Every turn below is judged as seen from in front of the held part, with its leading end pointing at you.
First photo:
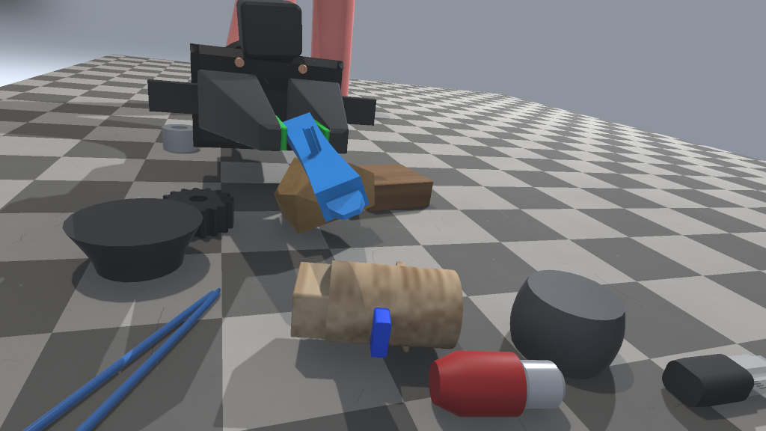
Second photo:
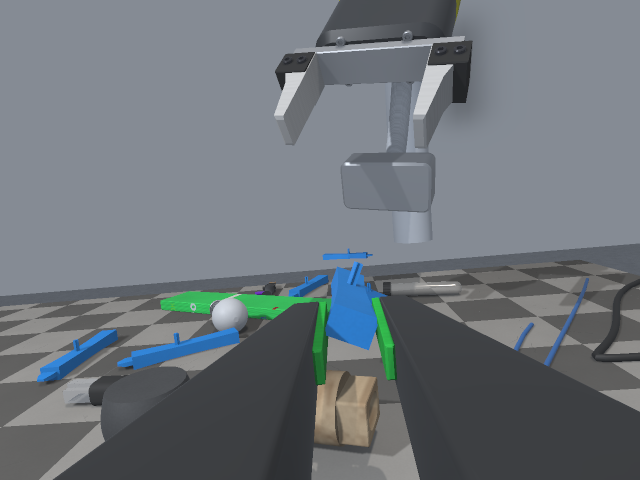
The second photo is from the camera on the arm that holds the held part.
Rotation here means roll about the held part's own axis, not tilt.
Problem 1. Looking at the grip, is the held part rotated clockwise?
no
